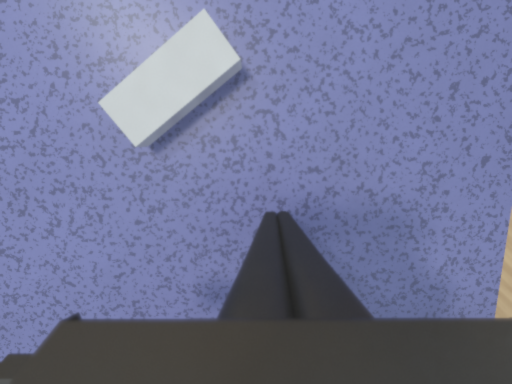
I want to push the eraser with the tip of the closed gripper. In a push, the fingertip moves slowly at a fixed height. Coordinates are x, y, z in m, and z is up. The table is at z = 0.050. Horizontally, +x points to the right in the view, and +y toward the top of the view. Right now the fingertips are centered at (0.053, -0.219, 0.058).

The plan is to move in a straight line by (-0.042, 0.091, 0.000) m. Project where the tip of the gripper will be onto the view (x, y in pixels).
(181, 13)

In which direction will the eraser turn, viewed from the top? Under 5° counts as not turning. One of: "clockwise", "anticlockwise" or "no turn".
anticlockwise

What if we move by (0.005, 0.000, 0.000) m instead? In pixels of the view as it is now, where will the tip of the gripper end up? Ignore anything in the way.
(286, 219)
